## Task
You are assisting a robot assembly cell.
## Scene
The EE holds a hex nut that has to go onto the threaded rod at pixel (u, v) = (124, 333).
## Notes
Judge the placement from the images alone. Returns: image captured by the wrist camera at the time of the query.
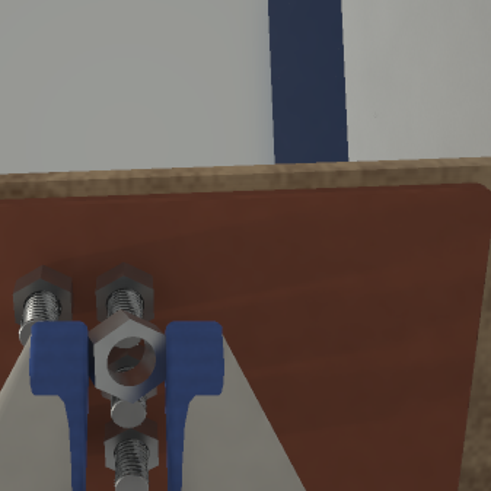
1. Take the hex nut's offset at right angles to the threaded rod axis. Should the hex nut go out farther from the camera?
Yes

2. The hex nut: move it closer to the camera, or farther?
Farther

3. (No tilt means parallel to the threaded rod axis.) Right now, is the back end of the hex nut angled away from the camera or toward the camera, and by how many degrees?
Toward the camera, 15.5 degrees

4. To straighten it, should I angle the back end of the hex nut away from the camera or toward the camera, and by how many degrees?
Away from the camera, 15.5 degrees

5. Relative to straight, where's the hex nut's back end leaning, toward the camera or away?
It's leaning toward the camera.

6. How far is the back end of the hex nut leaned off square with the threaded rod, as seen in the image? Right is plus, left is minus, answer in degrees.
14.5°
